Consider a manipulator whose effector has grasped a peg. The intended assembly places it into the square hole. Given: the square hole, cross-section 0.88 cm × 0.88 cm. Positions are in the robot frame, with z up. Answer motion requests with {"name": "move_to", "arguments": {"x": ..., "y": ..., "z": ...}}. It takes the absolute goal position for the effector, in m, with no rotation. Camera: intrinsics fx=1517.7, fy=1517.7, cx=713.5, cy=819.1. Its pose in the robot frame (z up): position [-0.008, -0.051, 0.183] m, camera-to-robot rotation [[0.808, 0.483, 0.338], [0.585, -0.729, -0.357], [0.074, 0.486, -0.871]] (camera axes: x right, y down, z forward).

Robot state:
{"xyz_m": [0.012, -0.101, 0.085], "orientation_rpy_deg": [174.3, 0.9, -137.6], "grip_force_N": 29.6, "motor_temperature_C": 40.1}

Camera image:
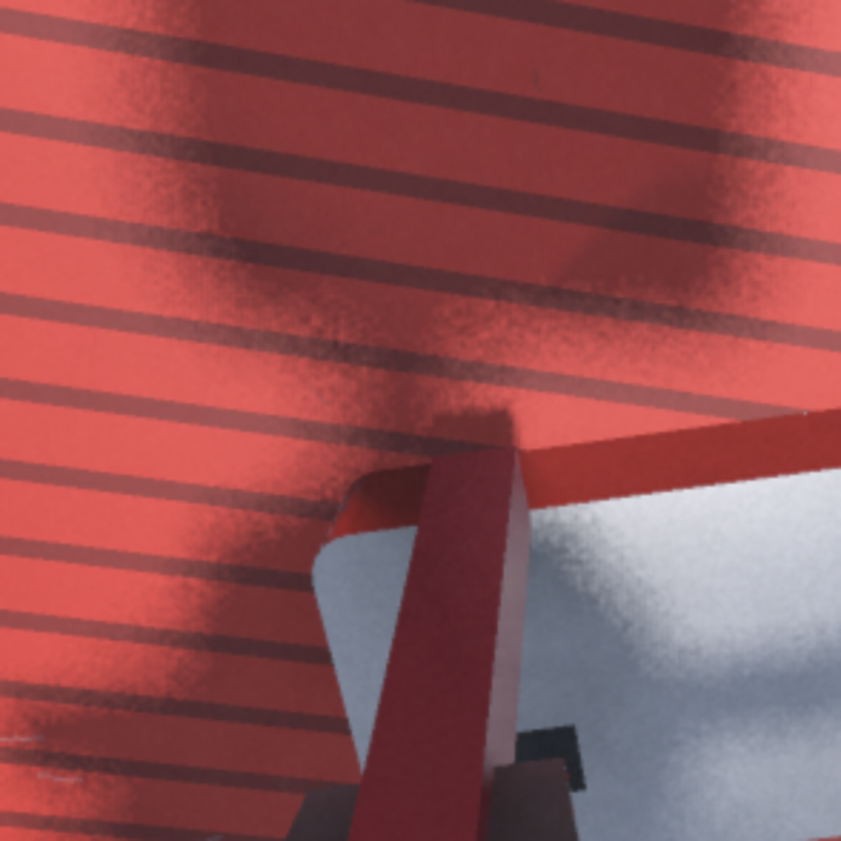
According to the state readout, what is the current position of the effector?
[0.012, -0.101, 0.085]
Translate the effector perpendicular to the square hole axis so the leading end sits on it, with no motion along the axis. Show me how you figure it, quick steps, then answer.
Now at [0.012, -0.101, 0.085]
Move by [0.024, -0.026, 0.000]
x: 0.012 + 0.024 = 0.036
y: -0.101 - 0.026 = -0.127
z: 0.085 + 0.000 = 0.085
So: {"name": "move_to", "arguments": {"x": 0.036, "y": -0.127, "z": 0.085}}
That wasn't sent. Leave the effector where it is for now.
{"name": "move_to", "arguments": {"x": 0.012, "y": -0.101, "z": 0.085}}
